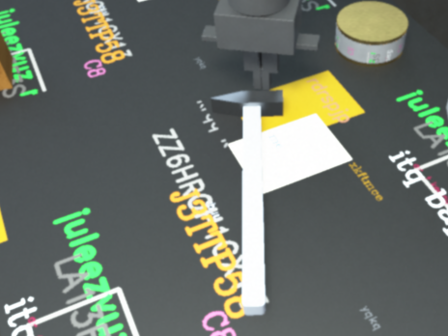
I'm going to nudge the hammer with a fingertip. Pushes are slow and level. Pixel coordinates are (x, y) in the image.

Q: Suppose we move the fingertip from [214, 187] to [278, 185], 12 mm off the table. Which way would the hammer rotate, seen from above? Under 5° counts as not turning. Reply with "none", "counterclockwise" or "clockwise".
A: counterclockwise
